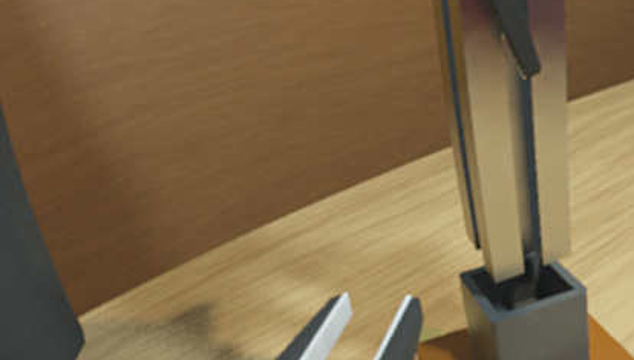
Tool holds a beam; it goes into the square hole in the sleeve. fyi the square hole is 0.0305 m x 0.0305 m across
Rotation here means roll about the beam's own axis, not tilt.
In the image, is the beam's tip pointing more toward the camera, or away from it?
away
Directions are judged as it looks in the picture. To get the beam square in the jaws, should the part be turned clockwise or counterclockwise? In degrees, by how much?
0°
